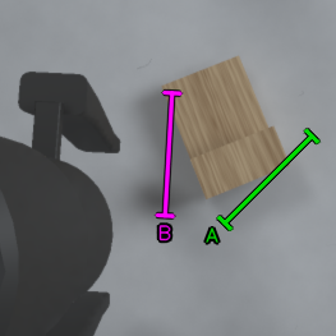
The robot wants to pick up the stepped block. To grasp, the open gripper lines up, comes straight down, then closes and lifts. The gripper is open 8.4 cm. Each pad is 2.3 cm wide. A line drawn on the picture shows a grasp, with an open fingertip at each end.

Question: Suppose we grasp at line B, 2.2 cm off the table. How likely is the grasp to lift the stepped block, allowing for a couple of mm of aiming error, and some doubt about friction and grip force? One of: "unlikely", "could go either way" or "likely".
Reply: unlikely
